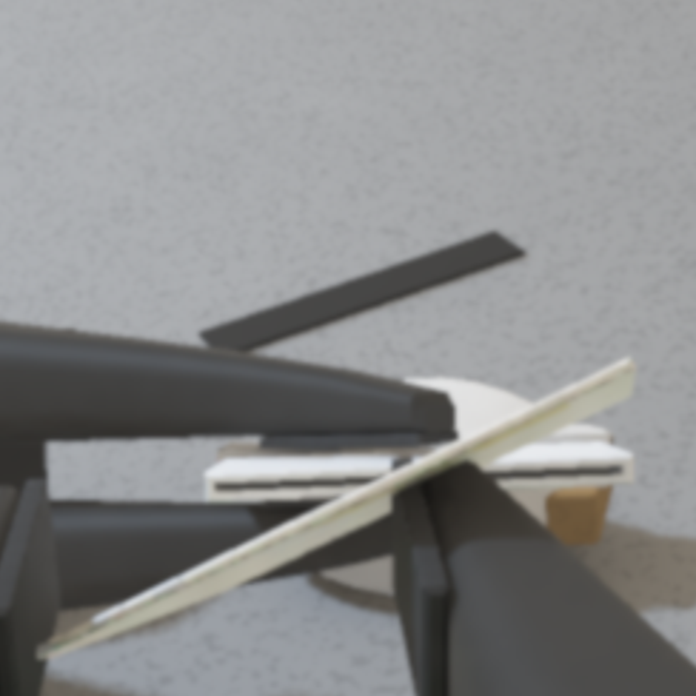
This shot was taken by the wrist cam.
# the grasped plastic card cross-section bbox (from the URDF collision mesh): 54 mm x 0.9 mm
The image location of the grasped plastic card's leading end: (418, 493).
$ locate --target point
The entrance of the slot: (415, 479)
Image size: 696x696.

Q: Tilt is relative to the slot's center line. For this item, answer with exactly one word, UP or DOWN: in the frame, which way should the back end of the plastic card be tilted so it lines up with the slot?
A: DOWN
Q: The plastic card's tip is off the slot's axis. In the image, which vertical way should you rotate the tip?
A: Up
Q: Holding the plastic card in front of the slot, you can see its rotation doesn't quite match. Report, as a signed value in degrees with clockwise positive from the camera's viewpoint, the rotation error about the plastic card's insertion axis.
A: -24 degrees
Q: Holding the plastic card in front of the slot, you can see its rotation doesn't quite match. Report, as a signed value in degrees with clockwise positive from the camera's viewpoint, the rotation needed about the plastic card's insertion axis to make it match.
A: +24 degrees
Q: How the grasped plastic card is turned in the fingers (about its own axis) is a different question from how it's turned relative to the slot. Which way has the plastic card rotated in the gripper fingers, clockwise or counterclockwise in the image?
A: Counterclockwise
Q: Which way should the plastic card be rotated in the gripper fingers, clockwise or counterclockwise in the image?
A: Clockwise
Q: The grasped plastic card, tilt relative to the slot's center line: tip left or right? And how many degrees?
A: right, 8°
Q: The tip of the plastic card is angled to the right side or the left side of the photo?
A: It is angled to the right side.
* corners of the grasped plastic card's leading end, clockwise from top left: (231, 579), (616, 394), (620, 401), (234, 586)
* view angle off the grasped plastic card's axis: 7°
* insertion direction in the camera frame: [0.15, -0.17, 0.97]
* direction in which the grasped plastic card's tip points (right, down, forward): [0.28, -0.13, 0.95]
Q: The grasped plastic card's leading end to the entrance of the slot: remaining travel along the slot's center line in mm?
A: Can't tell exactly from nearly end-on: roughly 15 to 40 mm. A side view would help.
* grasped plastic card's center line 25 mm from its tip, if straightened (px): (423, 511)
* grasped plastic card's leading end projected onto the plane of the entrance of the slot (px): (415, 480)
